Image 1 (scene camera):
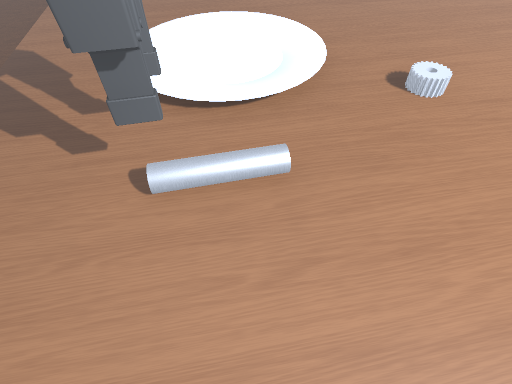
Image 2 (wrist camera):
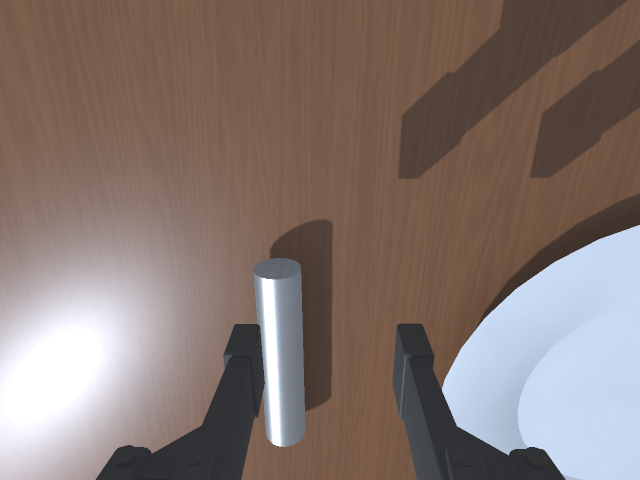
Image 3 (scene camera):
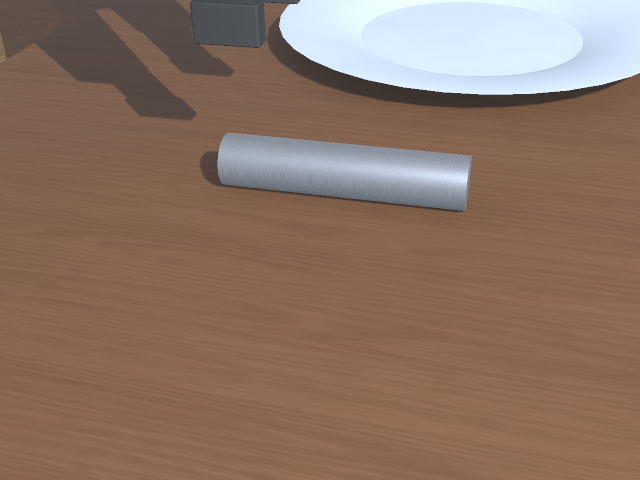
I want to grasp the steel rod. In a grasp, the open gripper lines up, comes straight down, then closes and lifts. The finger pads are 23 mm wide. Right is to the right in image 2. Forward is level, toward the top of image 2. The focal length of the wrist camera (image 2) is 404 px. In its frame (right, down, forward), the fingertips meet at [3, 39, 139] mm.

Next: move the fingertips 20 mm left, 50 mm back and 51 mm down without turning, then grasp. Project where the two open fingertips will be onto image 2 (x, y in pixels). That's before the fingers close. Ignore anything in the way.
[242, 368] and [331, 369]

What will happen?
It's held firmly, and lifts cleanly.

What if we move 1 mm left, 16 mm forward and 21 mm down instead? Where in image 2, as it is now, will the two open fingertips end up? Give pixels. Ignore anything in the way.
[265, 283] and [385, 283]

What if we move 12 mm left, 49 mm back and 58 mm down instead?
[261, 357] and [347, 357]
